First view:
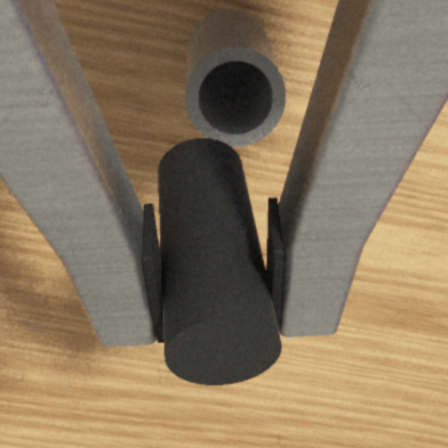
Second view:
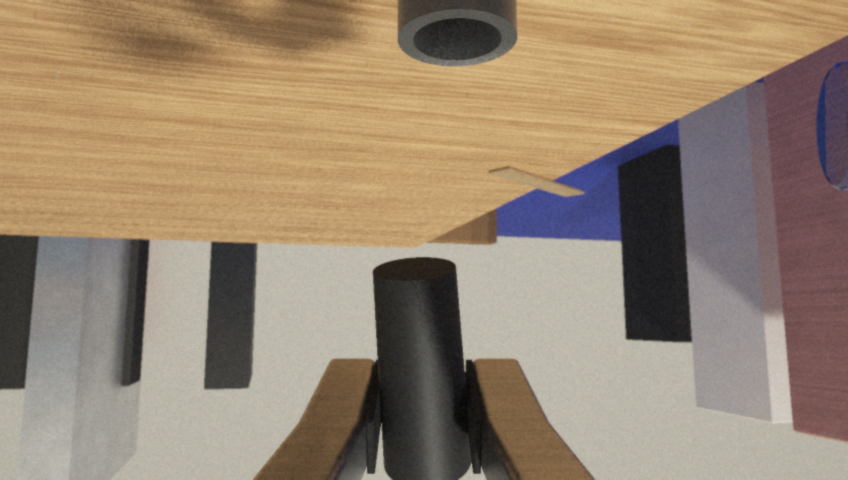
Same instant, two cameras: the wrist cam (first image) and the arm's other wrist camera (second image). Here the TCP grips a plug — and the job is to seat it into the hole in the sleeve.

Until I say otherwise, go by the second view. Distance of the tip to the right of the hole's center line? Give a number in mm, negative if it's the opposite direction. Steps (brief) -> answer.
Tip at (414, 268), hole at (457, 40)
Gap along the axis ≈ 45.1 mm
Pushed straight in, it lands at (414, 41)
Its miss has a component of 42.4 px to the left
Scale that way ≈ 5.05 px/mm
Offset = 42.4 / 5.05 = 8.4 mm
So: -8.4

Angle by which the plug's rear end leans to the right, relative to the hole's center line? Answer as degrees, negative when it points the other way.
3

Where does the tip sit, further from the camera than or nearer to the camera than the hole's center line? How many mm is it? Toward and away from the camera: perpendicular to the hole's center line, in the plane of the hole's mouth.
further, 0.1 mm

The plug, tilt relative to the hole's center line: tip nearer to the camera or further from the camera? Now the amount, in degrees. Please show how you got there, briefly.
If it were straight, the plug would be seen about 85° from end-on
It's seen about 106° from end-on
Its rear end leans 106 - 85 = 21° further from the camera, so its tip points nearer to the camera
So: nearer, 21°
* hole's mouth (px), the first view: (235, 98)
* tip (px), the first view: (200, 171)
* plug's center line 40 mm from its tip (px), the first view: (222, 349)
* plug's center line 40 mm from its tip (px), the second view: (427, 457)
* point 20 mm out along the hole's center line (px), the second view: (458, 138)
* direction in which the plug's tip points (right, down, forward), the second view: [-0.06, -0.97, -0.23]
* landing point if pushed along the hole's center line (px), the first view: (199, 101)
